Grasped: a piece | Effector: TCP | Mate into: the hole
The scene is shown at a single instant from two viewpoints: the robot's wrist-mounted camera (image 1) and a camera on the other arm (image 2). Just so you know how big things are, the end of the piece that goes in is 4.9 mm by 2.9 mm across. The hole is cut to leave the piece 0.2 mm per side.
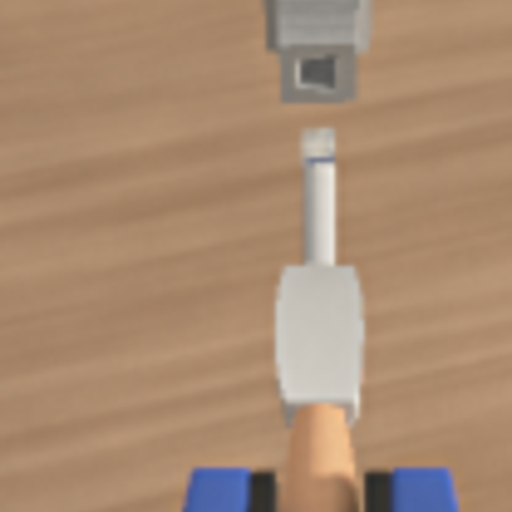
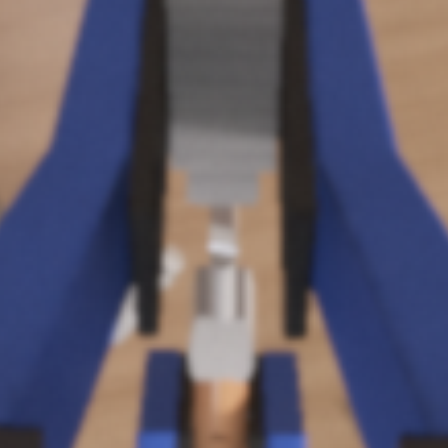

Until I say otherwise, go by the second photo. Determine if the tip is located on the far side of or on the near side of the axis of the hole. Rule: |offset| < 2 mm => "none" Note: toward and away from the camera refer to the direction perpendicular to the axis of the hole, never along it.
none

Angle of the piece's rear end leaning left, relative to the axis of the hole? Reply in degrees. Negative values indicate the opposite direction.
0
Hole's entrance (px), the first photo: (318, 74)
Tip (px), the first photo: (318, 141)
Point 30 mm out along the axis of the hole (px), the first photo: (319, 373)
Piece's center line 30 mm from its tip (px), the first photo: (319, 454)
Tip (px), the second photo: (222, 211)
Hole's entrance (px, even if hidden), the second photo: (223, 167)
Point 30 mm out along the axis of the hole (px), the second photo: (221, 335)
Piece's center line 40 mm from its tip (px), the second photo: (220, 416)
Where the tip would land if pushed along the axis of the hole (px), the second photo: (223, 167)
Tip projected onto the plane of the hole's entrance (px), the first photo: (318, 74)

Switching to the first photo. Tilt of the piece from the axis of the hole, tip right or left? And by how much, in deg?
0°
